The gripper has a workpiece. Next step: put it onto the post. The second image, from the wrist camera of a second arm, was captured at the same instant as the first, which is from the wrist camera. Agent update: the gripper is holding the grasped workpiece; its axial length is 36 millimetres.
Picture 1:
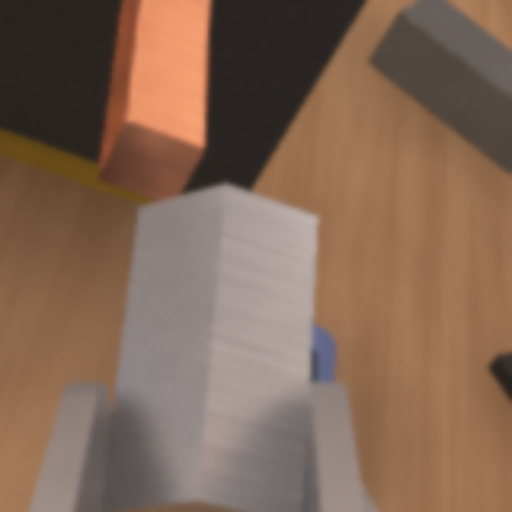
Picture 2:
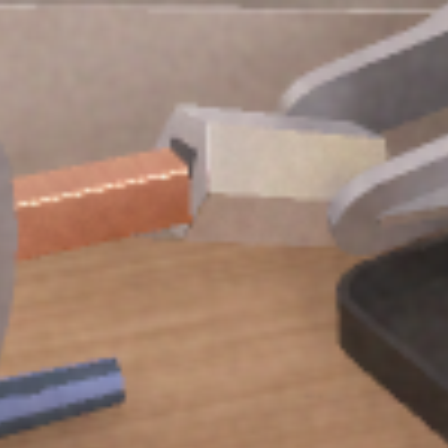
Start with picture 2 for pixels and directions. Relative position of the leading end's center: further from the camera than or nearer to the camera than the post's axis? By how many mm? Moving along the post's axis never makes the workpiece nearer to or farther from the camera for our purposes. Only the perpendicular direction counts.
11.6 mm further
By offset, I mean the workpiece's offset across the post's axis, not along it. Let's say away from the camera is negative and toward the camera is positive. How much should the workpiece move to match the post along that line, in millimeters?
+11.6 mm
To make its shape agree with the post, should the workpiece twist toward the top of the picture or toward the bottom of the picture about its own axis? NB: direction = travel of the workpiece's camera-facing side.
Down
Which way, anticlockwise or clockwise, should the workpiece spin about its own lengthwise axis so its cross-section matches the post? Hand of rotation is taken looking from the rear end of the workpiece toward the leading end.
Anticlockwise
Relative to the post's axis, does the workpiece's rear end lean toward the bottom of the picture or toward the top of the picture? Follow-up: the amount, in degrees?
14° down
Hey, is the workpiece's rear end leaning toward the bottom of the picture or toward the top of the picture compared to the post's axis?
Down
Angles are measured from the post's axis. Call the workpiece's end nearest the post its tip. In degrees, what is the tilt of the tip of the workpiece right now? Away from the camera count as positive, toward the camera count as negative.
-12°
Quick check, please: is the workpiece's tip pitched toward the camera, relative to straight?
Yes
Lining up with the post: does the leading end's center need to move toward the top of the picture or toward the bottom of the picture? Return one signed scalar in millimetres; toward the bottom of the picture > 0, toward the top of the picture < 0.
2.1
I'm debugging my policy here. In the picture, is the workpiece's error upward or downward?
Upward
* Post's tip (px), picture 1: [150, 164]
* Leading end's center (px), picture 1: [230, 235]
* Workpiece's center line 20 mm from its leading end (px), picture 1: [215, 395]
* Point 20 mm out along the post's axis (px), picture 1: [139, 288]
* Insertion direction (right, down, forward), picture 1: [0.00, -0.71, 0.71]
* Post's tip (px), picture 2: [180, 184]
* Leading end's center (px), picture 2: [178, 171]
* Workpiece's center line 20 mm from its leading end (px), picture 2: [281, 178]
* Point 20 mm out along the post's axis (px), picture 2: [296, 159]
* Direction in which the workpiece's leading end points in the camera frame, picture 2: [-0.84, -0.11, -0.54]
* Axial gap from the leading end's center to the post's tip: 3.6 mm
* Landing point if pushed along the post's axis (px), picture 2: [158, 175]
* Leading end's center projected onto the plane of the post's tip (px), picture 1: [230, 215]
